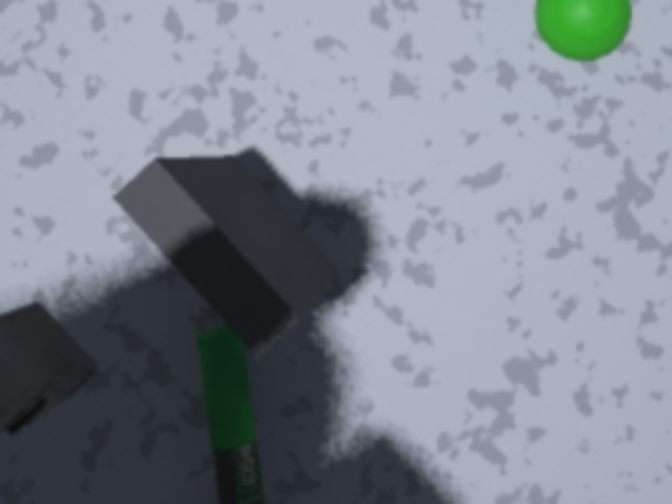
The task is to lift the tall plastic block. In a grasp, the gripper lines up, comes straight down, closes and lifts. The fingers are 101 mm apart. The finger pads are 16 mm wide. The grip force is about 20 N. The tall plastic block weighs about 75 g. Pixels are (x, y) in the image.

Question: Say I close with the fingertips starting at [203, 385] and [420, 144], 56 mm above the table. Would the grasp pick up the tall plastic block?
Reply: Yes.
